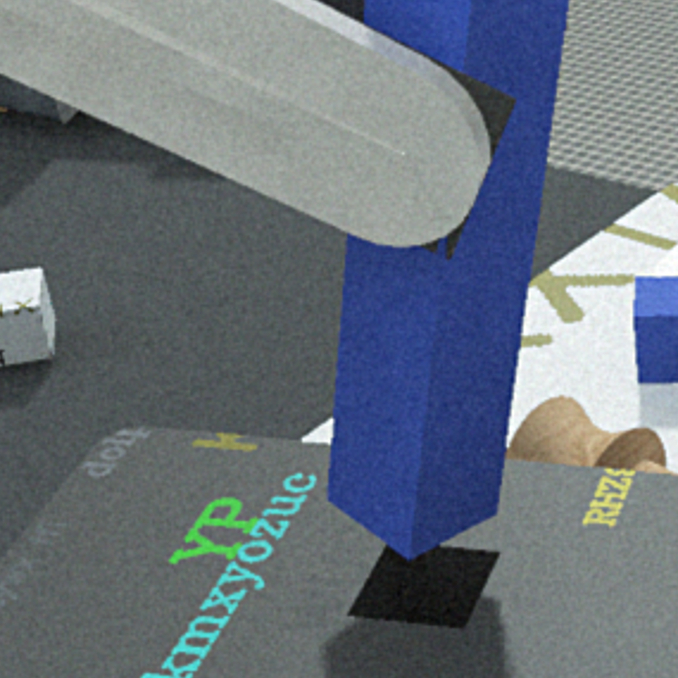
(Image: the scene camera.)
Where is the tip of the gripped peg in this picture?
[412, 507]

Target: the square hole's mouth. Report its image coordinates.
[425, 583]

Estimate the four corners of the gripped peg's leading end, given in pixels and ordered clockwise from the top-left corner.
[326, 499], [415, 458], [497, 514], [409, 560]

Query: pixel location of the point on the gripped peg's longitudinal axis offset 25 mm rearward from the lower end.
[431, 334]

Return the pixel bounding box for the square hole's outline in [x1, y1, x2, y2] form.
[346, 540, 501, 629]

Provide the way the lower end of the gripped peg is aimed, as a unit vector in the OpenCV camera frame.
[-0.15, 0.83, 0.54]

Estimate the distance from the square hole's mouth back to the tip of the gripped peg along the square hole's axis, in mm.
9.1

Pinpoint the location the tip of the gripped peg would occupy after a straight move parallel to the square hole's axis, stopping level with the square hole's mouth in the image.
[421, 565]

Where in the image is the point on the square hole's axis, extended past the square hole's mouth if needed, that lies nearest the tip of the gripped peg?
[416, 524]

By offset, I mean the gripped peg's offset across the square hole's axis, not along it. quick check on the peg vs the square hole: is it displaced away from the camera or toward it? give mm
away from the camera, 3.7 mm

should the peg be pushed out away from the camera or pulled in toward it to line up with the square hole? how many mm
pulled in toward the camera, 3.7 mm

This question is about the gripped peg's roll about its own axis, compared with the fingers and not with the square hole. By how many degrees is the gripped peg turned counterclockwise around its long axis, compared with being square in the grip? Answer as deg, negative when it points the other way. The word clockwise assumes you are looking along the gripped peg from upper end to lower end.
-28

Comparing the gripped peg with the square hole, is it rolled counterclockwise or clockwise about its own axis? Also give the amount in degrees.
28° clockwise

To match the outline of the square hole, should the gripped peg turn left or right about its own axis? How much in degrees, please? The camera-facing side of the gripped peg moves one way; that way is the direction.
28° right
